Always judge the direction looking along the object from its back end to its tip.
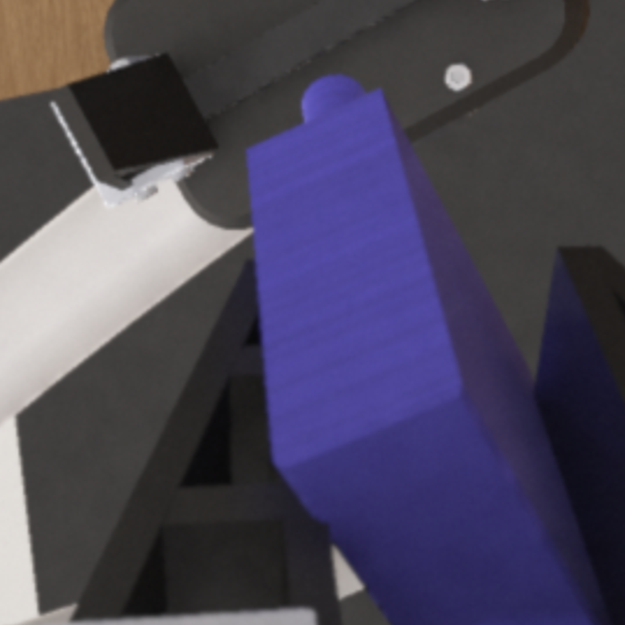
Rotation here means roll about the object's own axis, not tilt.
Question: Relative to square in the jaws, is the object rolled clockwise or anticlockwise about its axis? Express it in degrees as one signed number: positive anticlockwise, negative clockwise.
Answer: 27
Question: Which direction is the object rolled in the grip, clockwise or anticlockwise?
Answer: Anticlockwise
